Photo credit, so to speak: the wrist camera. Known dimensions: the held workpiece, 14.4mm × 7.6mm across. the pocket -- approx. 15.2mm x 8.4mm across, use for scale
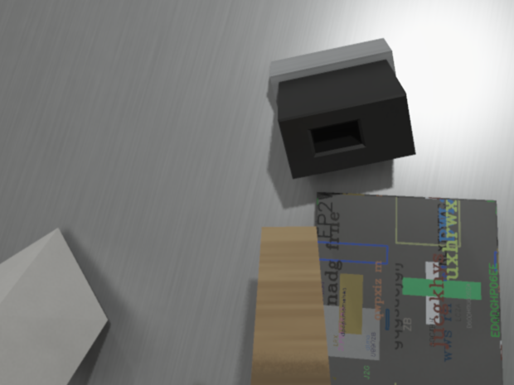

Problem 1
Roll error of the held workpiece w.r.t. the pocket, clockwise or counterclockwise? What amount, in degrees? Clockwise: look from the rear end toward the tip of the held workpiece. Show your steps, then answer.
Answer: Across its tip, its midline runs from [262, 238] to [315, 237]
Matched to the pocket, that would run from [262, 243] to [315, 232]
So it's rolled about 13° clockwise
Final answer: Clockwise, 13°

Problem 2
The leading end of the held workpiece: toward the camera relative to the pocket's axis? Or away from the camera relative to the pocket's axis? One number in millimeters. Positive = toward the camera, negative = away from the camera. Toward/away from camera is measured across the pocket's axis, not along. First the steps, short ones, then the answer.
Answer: Tip at [289, 238], pocket at [336, 138]
Gap along the axis ≈ 32.1 mm
Pushed straight in, it lands at [288, 177]
Its miss has a component of 33.7 px away from the camera
Scale that way ≈ 2.76 px/mm
Offset = 33.7 / 2.76 = 12.2 mm
Final answer: -12.2

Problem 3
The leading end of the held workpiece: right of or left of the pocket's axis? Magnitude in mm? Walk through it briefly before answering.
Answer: Tip at [289, 238], pocket at [336, 138]
Gap along the axis ≈ 32.1 mm
Pushed straight in, it lands at [288, 177]
Its miss has a component of 51.9 px left
Scale that way ≈ 3.11 px/mm
Offset = 51.9 / 3.11 = 16.7 mm
Final answer: Left, 16.7 mm

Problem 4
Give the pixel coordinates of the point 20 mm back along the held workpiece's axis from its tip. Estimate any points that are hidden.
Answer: [289, 291]

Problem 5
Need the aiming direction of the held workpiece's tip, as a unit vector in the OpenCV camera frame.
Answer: [-0.01, -0.35, 0.94]
